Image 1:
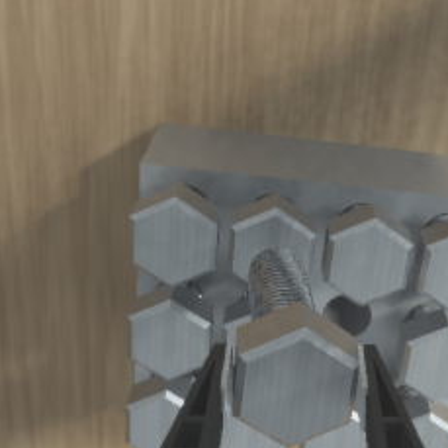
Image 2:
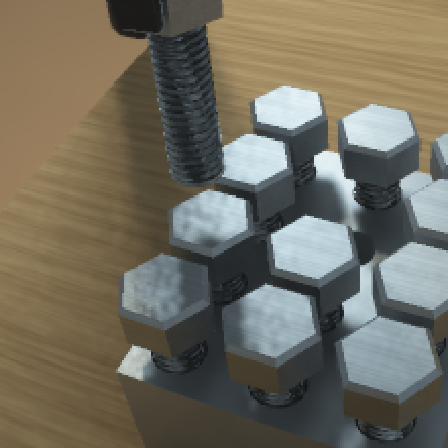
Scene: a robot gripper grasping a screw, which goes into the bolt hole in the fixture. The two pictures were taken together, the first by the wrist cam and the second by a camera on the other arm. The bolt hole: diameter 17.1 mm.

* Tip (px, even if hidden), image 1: [276, 272]
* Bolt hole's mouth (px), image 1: [346, 316]
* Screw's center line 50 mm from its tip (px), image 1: [291, 359]
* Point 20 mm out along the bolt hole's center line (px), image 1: [350, 345]
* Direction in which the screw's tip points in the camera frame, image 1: [-0.11, -0.44, 0.89]
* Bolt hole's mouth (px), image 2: [348, 249]
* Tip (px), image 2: [198, 171]
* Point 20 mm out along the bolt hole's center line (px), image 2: [348, 204]
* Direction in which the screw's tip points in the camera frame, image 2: [0.03, 0.83, 0.56]
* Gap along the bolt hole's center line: 45.6 mm
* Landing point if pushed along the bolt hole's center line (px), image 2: [217, 279]
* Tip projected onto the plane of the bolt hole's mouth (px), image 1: [278, 213]
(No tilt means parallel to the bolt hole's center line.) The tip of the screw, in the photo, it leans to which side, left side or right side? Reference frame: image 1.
left
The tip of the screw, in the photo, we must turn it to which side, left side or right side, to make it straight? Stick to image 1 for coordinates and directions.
right
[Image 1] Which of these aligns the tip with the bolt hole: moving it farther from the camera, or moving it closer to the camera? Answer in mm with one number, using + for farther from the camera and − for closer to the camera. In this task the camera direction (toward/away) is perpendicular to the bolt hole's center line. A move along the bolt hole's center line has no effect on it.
39.0
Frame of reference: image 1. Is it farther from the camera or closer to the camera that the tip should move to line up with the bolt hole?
Farther
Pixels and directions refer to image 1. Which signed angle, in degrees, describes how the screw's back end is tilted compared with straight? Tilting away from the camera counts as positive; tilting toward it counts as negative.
-2°
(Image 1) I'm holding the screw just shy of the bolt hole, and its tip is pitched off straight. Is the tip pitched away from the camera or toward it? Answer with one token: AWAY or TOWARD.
AWAY
